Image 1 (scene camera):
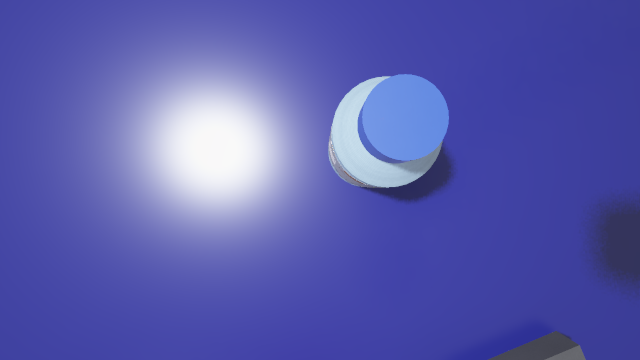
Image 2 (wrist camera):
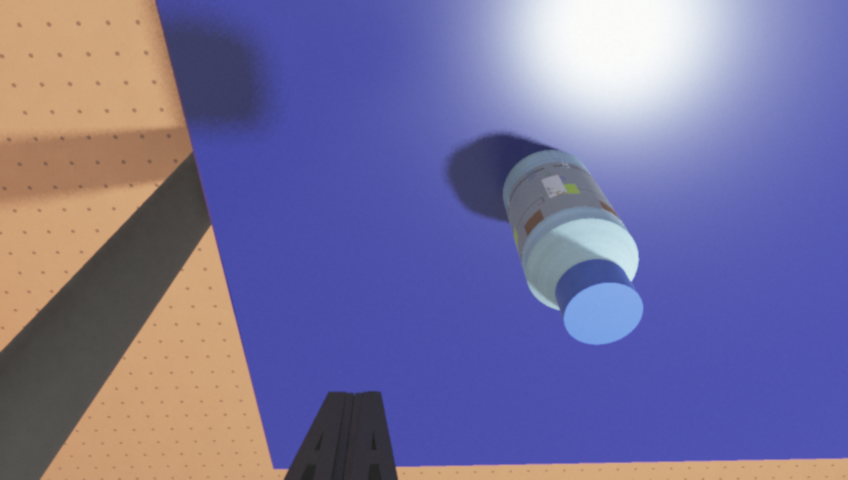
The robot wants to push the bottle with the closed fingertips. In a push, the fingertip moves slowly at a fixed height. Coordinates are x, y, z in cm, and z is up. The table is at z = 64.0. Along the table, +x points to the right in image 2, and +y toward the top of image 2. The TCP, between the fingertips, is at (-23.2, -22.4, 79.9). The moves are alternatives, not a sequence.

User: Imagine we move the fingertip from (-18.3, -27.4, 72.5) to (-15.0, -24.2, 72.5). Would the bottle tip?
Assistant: Yes

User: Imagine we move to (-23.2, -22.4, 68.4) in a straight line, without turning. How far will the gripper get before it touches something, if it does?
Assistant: All the way

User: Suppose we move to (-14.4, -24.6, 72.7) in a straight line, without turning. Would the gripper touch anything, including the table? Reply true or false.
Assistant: true

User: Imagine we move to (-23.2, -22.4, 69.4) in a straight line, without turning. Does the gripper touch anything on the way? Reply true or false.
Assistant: false
